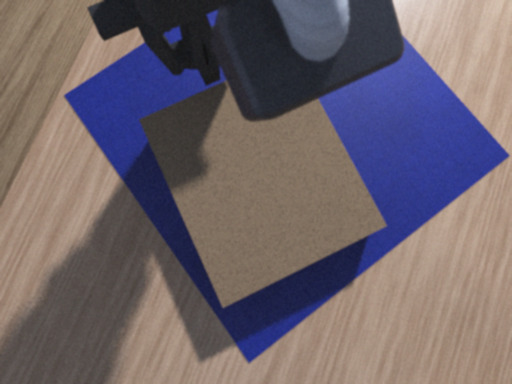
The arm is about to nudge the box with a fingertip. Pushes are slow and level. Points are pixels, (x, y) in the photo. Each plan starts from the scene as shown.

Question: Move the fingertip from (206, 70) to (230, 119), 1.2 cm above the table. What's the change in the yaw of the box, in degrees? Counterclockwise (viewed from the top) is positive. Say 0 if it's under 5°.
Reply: 0

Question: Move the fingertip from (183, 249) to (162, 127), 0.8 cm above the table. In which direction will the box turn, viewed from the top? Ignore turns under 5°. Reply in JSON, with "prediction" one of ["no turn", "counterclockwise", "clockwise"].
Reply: {"prediction": "clockwise"}

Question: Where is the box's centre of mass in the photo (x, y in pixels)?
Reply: (259, 175)
